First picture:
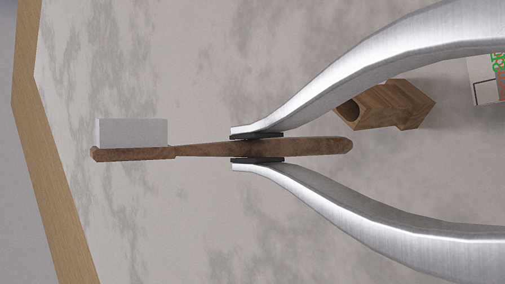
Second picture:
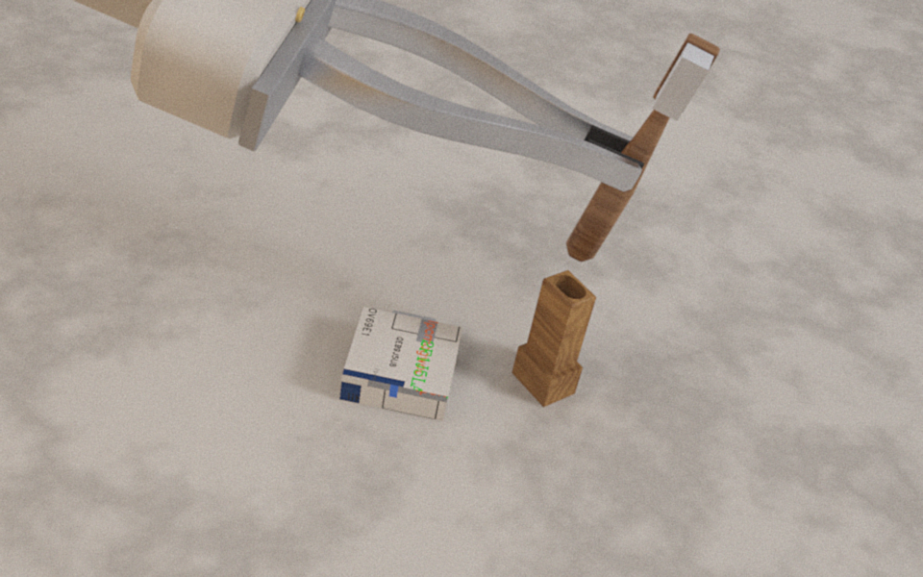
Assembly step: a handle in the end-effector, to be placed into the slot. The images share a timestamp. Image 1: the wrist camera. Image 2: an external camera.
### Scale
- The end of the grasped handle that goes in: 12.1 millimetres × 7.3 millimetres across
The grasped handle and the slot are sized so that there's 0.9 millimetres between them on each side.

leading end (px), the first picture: (347, 144)
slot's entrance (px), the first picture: (347, 107)
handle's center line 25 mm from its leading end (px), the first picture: (298, 146)
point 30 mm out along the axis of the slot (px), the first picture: (297, 111)
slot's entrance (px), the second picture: (570, 286)
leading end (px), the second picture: (576, 255)
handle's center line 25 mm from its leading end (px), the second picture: (603, 210)
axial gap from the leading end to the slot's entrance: 2.6 mm
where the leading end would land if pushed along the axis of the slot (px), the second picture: (574, 261)
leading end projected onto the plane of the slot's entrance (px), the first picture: (351, 144)

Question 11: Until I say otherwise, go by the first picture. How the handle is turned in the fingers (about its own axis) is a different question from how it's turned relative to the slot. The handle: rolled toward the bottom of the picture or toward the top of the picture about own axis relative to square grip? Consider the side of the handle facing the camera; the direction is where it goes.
down

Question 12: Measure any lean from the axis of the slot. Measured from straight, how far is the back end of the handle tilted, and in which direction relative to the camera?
11°, away from the camera

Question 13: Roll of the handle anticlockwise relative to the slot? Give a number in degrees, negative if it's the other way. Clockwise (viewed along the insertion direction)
+36

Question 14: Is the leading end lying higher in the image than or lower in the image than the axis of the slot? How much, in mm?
15.6 mm lower

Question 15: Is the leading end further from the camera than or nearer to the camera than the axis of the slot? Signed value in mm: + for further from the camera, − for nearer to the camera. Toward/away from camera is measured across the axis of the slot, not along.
0.0
